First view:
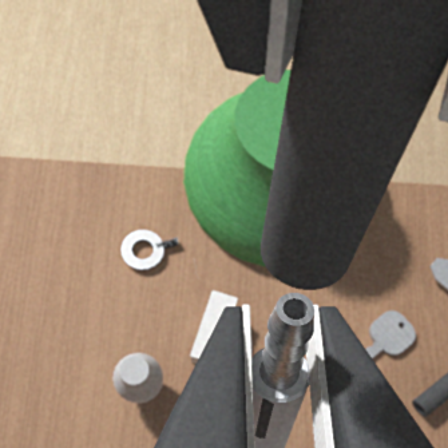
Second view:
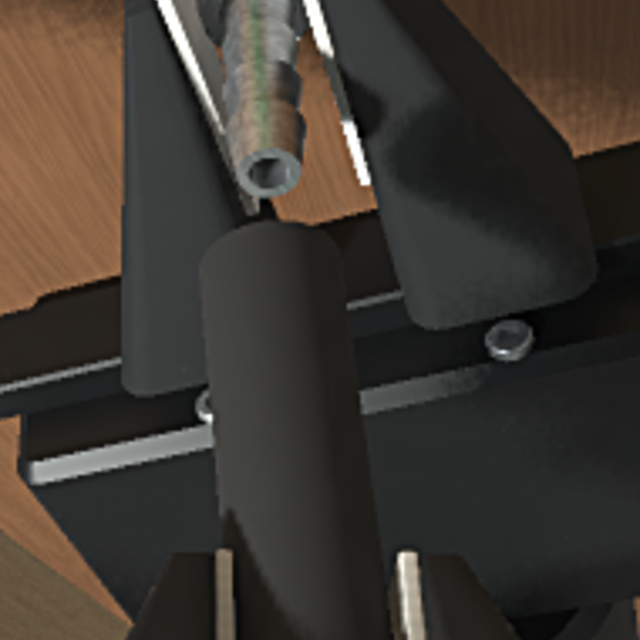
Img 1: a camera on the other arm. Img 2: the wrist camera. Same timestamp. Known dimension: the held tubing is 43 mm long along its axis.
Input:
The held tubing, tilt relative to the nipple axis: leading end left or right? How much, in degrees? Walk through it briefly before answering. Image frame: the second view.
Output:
Leading end at (269, 264)
30 mm back along its center line: (306, 590)
If it were straight, that would be at (290, 573)
The difference has a component of 14.8 px right
At about 13.68 px/mm, that's 14.8 / 13.68 = 1.1 mm
Its rear end leans asin(1.1 / 30) = 2° that way, so its leading end points left
So: 2° left
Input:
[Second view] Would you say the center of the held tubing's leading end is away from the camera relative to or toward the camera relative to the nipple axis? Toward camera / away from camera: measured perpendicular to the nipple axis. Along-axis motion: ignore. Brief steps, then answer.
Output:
The second view: leading end at (269, 264), nipple at (268, 173)
The first view: leading end at (305, 251), nipple at (295, 308)
Let g be the gap along the axis, d the offset away from the second view's camera, and s the offset to the right in the second view
s ≈ -0.5 mm
In the second view it looks 7.2 mm out along the axis: 0.69 g + 0.73 d = 7.2
In the first view it looks 7.6 mm out along the axis: 0.54 g - 0.84 d + 0.04 s = 7.6
Solving: g = 11.9 mm, d = -1.4 mm
So: toward
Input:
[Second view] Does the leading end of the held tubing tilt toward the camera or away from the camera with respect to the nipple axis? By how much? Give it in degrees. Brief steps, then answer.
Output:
If it were straight, the held tubing would be seen about 47° from end-on
It's seen about 53° from end-on
Its rear end leans 53 - 47 = 6° away from the camera, so its leading end points toward the camera
So: 6° toward
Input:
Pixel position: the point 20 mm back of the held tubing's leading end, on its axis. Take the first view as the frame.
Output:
(340, 142)
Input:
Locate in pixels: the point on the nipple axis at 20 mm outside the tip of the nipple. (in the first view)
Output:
(317, 219)
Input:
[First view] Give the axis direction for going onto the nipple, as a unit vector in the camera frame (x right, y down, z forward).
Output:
[-0.01, 0.50, 0.87]
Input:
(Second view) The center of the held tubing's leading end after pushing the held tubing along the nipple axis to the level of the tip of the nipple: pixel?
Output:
(262, 161)
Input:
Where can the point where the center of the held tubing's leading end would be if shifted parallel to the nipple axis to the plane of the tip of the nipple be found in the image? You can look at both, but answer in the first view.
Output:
(293, 300)
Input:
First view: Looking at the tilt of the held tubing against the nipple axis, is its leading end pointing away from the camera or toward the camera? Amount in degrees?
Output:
6° away
